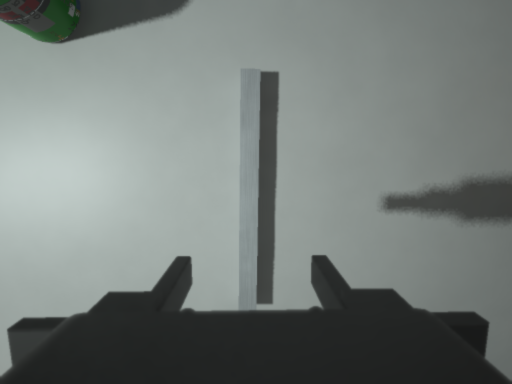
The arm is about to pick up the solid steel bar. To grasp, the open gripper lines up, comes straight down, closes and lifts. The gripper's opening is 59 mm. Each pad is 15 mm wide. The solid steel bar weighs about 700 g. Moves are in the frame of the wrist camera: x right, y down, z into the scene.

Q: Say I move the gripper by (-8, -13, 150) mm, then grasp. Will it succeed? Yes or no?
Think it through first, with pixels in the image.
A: Open fingertips: (218, 216) and (274, 216)
Their height above the table: 7 mm
Way in: clear.
The fingers overlap it by 12 mm from their tips.
Width at the pads: 19 mm
Once gripped, the pads press on it head-on.
Weight: about 700 g
Center of mass: (248, 196), 21 mm horizontally from the middle of where it's gripped
The pads can hold that.
Answer: Yes
